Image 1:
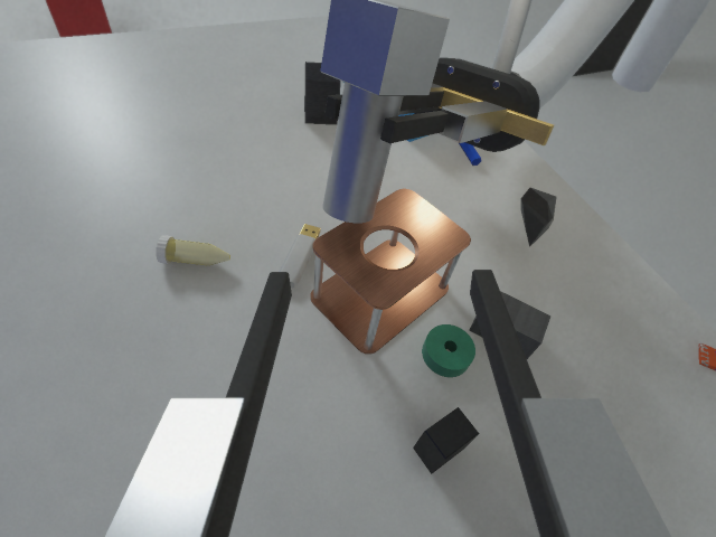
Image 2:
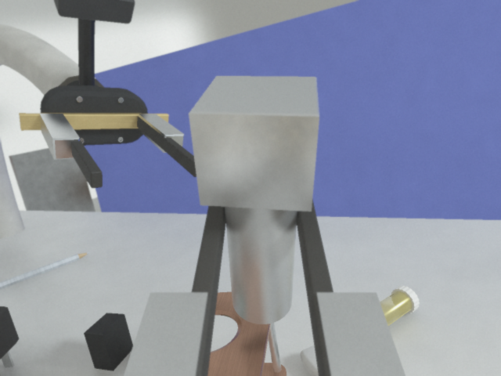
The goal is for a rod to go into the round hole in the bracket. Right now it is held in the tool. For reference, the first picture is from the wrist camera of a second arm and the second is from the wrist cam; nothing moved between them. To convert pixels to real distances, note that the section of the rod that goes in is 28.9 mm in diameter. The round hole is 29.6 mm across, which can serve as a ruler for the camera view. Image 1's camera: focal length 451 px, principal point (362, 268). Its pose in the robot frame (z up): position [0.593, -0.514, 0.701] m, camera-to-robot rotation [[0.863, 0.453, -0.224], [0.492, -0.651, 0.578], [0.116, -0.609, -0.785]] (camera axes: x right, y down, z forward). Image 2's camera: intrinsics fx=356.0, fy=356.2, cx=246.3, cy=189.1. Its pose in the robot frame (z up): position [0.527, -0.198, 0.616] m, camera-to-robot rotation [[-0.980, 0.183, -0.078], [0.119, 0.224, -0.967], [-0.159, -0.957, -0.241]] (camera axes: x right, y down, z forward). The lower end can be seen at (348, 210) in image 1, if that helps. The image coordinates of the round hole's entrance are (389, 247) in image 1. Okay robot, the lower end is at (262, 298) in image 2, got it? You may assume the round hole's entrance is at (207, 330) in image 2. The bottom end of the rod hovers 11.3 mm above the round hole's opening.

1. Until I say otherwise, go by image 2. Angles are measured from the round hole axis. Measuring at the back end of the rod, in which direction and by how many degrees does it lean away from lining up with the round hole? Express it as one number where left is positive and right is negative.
-4.1°
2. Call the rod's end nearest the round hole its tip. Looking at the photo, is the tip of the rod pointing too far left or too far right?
It's pointing too far left.
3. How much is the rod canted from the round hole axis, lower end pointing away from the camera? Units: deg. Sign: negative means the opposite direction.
+20.0
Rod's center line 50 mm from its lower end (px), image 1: (367, 120)
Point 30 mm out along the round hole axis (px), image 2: (195, 275)
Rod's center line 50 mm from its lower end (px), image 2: (261, 216)
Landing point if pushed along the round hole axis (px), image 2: (265, 318)
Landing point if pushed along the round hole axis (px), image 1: (346, 224)
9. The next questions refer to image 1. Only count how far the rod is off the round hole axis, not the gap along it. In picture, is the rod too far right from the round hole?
No
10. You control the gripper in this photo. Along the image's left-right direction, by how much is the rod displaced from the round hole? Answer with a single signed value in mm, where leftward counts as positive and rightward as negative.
+26.5 mm
